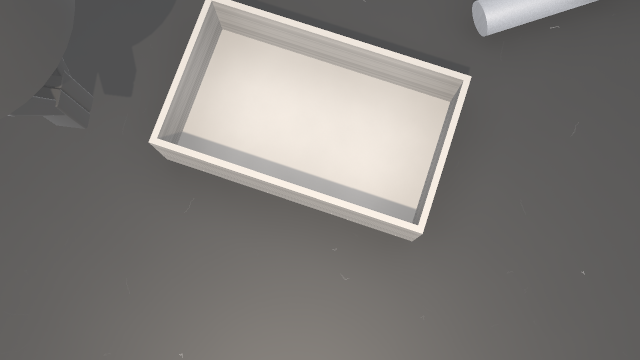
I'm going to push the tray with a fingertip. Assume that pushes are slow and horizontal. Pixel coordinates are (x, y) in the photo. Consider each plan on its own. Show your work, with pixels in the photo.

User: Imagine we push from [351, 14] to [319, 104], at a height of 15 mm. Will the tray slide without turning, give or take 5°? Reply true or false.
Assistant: Center of mass: [312, 122]
The line of the push goes through the center of mass.
That leaves almost no lever to turn it.
Answer: true

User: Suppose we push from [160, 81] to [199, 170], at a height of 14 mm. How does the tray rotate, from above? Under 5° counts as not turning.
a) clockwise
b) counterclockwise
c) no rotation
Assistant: Center of mass: [312, 122]
Looking along the push, its line passes 81 mm right of the center of mass.
Pushing on the right turns it counterclockwise.
Answer: b

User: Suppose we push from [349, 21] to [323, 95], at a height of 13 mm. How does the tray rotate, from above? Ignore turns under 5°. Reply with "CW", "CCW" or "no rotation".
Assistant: Center of mass: [312, 122]
Looking along the push, its line passes 1 mm left of the center of mass.
That leaves almost no lever to turn it.
Answer: no rotation

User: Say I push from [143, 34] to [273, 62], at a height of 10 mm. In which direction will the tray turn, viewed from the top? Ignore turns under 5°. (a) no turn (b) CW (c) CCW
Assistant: Center of mass: [312, 122]
Looking along the push, its line passes 37 mm left of the center of mass.
Pushing on the left turns it clockwise.
Answer: b

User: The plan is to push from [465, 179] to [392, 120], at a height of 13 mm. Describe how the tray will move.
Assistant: Center of mass: [312, 122]
Looking along the push, its line passes 37 mm right of the center of mass.
Pushing on the right turns it counterclockwise.
Answer: It slides, and turns counterclockwise by about 15° (seen from above).

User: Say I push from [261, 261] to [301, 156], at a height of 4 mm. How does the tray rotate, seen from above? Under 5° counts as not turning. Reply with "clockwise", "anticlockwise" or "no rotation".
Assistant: Center of mass: [312, 122]
The line of the push goes through the center of mass.
That leaves almost no lever to turn it.
Answer: no rotation

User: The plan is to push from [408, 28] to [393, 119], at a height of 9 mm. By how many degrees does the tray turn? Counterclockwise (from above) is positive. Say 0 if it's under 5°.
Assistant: Center of mass: [312, 122]
Looking along the push, its line passes 53 mm left of the center of mass.
Pushing on the left turns it clockwise.
Answer: -21

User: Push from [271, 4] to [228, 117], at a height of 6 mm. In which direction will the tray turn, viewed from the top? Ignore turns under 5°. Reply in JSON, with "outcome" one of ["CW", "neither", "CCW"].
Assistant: Center of mass: [312, 122]
Looking along the push, its line passes 56 mm right of the center of mass.
Pushing on the right turns it counterclockwise.
Answer: {"outcome": "CCW"}
